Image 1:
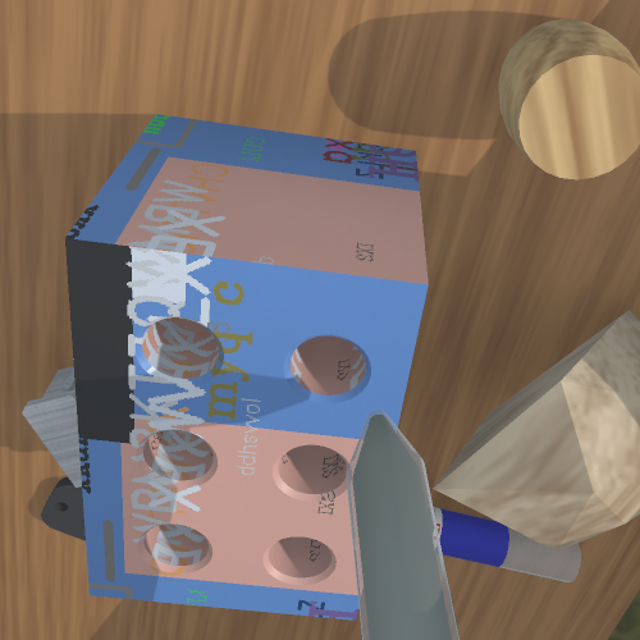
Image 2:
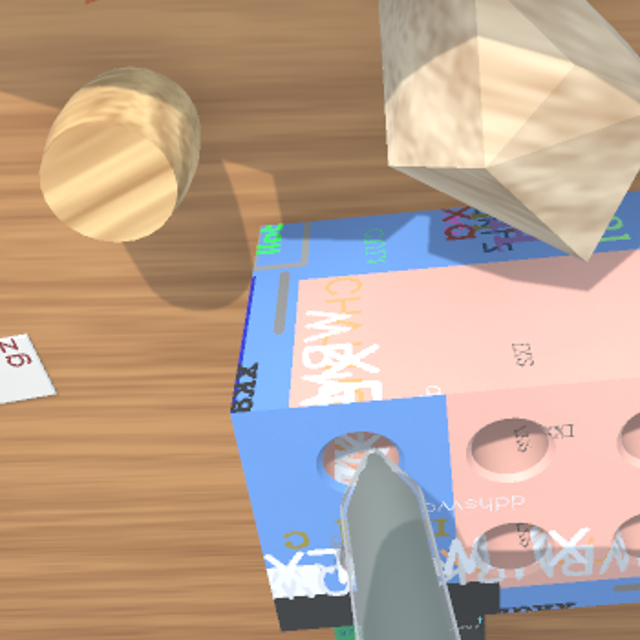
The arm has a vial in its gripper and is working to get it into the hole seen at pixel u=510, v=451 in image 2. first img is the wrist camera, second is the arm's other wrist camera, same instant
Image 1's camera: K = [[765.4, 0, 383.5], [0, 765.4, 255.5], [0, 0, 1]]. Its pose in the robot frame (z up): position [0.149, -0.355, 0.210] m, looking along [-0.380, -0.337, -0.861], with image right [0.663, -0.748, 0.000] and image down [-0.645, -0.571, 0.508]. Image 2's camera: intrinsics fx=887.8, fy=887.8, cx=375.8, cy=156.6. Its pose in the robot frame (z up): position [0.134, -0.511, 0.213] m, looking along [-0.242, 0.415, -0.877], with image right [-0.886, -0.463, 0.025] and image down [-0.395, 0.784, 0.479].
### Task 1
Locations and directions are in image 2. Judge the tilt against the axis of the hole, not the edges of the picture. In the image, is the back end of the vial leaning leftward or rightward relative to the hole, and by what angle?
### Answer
Rightward, 7.0°

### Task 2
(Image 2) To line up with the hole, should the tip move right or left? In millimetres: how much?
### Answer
Right, 23.0 mm

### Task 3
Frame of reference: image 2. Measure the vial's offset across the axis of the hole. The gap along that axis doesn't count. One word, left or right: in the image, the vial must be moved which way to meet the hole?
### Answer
right

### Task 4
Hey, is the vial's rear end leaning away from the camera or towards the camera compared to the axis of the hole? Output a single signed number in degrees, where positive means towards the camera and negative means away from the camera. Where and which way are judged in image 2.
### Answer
8.0

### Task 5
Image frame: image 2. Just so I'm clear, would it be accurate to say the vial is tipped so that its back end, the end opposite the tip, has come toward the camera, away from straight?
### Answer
Yes

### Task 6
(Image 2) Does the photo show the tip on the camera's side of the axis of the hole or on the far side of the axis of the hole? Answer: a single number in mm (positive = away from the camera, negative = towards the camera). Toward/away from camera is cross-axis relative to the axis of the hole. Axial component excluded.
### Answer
-10.1

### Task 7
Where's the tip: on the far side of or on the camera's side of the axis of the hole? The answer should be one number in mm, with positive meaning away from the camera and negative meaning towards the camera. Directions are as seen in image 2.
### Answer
-10.1
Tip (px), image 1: (377, 416)
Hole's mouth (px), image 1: (312, 474)
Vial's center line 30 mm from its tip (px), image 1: (401, 581)
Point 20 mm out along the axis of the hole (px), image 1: (303, 561)
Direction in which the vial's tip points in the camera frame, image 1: [-0.12, -0.62, 0.78]
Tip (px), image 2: (372, 456)
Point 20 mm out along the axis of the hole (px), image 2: (531, 551)
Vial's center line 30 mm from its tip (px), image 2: (401, 607)
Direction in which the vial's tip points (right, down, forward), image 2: [-0.13, -0.34, 0.93]
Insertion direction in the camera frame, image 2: [-0.03, -0.48, 0.88]
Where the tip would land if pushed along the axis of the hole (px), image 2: (371, 423)
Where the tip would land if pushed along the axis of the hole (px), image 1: (377, 388)

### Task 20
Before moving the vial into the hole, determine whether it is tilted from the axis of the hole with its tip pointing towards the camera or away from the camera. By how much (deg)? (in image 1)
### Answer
Towards, 7.4°

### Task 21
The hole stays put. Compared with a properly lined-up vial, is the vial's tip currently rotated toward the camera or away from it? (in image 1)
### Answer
The tip is rotated 7.4° toward the camera.
